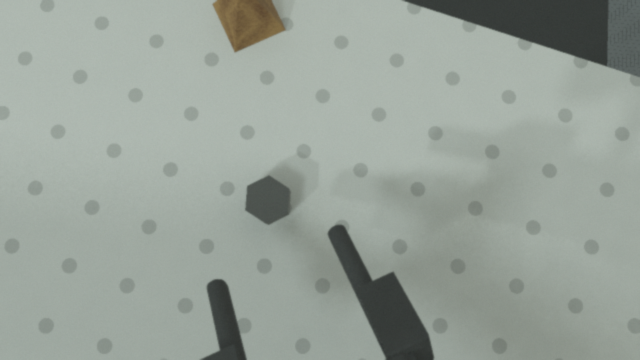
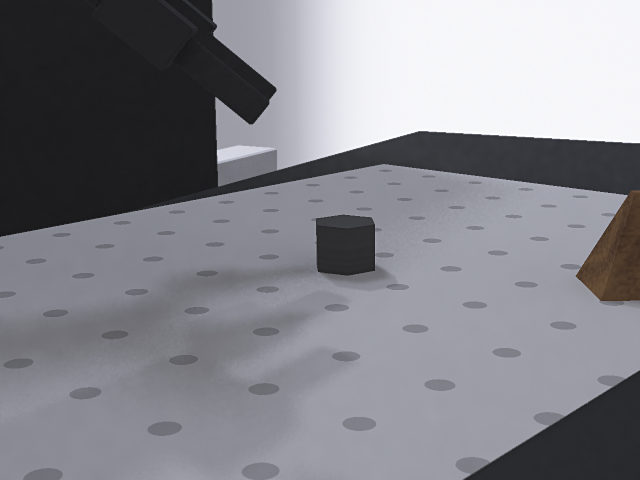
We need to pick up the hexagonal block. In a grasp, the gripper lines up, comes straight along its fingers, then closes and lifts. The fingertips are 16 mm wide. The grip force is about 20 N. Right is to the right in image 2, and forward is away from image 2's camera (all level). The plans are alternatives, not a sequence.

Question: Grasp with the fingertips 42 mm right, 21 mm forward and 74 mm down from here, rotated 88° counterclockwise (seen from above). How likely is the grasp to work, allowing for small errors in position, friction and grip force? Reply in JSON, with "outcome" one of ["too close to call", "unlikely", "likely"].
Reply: {"outcome": "too close to call"}

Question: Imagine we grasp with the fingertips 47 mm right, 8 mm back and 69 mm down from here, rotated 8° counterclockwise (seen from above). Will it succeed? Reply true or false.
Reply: true

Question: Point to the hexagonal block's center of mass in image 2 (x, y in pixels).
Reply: (345, 244)
